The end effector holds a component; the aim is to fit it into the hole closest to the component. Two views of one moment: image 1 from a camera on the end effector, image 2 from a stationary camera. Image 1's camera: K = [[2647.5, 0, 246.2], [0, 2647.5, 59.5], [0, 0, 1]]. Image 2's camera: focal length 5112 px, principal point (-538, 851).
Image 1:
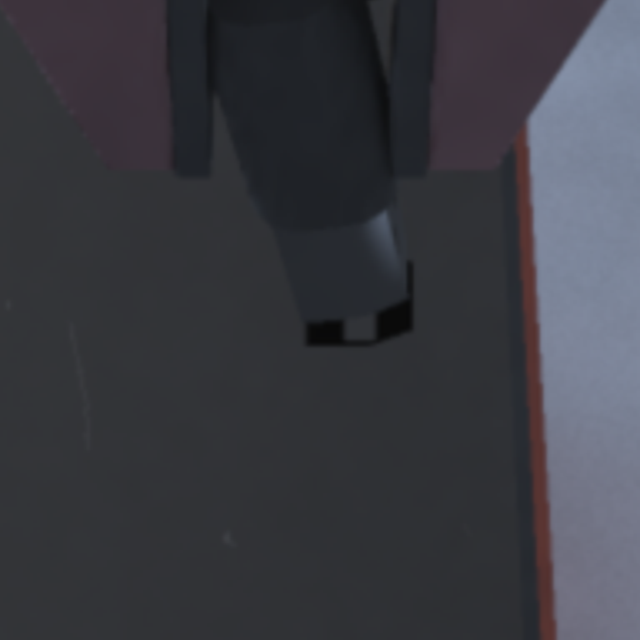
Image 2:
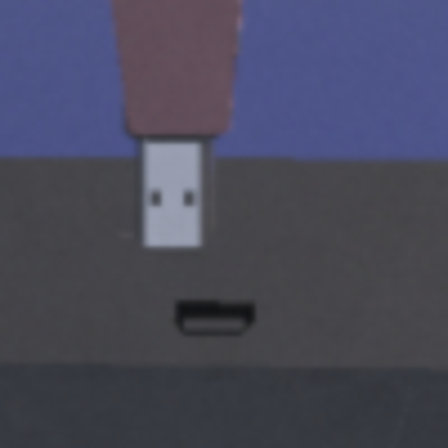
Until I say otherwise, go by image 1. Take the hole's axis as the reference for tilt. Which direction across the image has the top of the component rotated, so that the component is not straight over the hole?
Left
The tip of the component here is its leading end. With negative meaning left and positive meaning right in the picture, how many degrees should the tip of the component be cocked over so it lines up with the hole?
-7°
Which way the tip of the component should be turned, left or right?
It should be turned to the left.
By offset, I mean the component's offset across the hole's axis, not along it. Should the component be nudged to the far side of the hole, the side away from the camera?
Yes
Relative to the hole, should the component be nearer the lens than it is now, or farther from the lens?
Farther
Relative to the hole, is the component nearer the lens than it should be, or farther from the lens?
Nearer
